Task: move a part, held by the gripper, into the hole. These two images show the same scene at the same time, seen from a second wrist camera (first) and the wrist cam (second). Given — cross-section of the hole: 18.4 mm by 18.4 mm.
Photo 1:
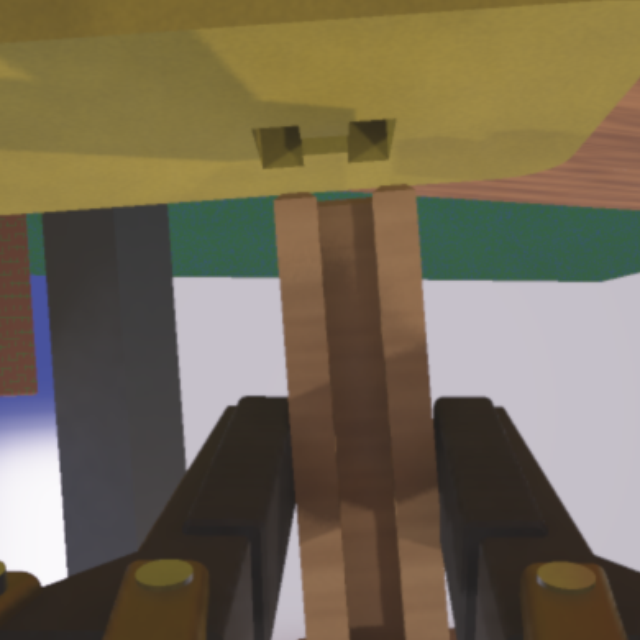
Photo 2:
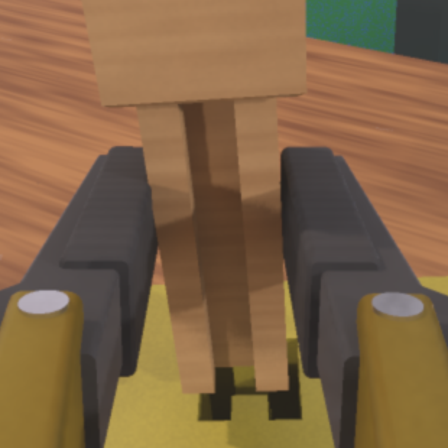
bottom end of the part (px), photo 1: (344, 203)
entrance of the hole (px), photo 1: (325, 145)
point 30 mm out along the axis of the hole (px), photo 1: (341, 366)
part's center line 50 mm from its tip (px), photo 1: (373, 577)
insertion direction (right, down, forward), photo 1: [-0.07, -1.00, 0.02]
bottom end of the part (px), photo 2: (235, 354)
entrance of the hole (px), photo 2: (249, 377)
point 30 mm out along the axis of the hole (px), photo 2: (239, 258)
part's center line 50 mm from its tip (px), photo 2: (212, 117)
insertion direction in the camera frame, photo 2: [0.09, 0.80, 0.59]
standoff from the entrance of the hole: 8.4 mm
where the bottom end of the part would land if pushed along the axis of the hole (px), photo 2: (238, 385)
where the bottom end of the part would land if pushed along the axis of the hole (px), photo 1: (340, 140)
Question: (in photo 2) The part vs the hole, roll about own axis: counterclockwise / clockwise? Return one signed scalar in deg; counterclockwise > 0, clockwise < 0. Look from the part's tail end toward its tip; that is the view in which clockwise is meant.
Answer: 1
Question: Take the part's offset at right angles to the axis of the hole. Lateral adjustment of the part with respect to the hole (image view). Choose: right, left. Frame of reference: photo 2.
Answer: Right
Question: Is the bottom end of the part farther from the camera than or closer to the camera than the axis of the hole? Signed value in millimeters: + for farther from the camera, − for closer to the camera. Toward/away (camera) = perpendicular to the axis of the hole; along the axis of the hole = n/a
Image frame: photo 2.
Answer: -1.4
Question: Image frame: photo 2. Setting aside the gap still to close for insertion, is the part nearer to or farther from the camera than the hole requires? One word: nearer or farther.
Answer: nearer
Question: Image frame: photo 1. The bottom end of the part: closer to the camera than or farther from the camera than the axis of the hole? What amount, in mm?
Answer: closer, 1.6 mm
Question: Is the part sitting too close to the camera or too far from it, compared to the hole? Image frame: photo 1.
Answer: Too close
